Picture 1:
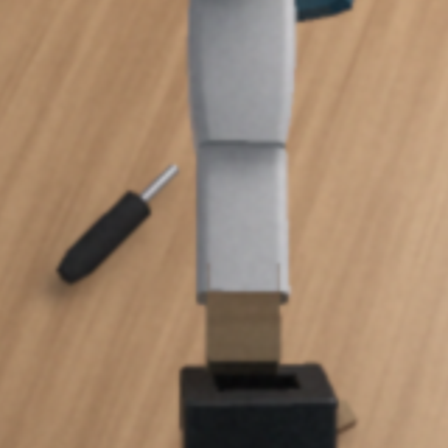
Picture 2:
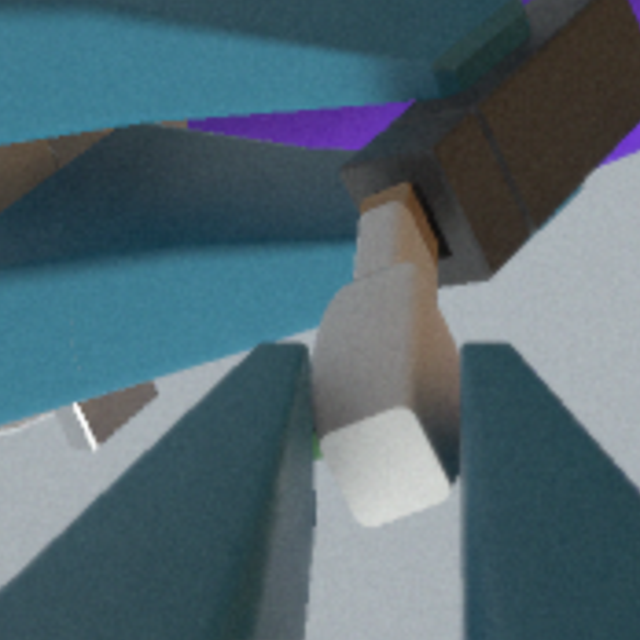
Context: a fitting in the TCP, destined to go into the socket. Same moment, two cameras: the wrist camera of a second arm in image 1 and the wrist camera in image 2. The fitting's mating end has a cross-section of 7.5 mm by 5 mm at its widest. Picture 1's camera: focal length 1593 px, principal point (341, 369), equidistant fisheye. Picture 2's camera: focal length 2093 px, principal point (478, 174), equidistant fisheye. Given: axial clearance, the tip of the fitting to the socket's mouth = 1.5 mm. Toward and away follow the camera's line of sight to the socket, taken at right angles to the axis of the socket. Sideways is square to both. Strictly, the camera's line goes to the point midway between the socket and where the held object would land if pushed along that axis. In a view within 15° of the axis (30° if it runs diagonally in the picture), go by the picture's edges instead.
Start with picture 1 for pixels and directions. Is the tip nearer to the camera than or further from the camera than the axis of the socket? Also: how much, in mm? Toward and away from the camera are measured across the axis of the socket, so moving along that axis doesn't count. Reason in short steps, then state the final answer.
Picture 1: tip at (243, 367), socket at (256, 381)
Picture 2: tip at (400, 220), socket at (413, 224)
Let g be the gap along the axis, d the offset away from picture 1's camera, and s the offset to the right in picture 1
s ≈ -1.4 mm
In picture 1 it looks 1.4 mm out along the axis: 0.96 g + 0.3 d = 1.4
In picture 2 it looks 0.6 mm out along the axis: 0.72 g - 0.6 d + 0.35 s = 0.6
Solving: g = 1.5 mm, d = 0.0 mm
So: 0.0 mm
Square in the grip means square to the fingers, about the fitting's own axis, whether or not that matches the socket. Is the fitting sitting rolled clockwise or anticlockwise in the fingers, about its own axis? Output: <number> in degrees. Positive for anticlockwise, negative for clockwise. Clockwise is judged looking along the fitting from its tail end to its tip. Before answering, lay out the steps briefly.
Across its tip, its midline runs from (206, 367) to (279, 367)
Square in the fingers, that would run from (209, 371) to (277, 363)
So it's rolled about 23° anticlockwise
So: +23
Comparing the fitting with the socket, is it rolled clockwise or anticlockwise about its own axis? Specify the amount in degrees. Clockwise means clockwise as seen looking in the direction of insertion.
1° clockwise
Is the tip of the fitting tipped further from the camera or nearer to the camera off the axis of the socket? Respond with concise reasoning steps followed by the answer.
If it were straight, the fitting would be seen about 73° from end-on
It's seen about 106° from end-on
Its tail end leans 106 - 73 = 33° further from the camera, so its tip points nearer to the camera
So: Nearer
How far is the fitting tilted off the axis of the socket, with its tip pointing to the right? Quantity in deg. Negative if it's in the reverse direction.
+1
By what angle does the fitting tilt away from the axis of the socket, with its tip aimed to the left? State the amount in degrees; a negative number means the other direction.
-1
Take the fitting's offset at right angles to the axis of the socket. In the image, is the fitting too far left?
Yes
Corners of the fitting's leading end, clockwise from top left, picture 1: (207, 360), (281, 360), (277, 374), (206, 374)
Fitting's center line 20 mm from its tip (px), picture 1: (241, 185)
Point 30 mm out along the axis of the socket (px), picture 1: (258, 88)
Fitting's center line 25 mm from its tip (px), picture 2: (394, 323)
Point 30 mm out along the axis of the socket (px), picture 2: (244, 387)
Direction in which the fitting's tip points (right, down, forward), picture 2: [-0.01, -0.35, 0.94]
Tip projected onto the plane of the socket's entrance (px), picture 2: (407, 213)
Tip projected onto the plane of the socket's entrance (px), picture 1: (243, 381)
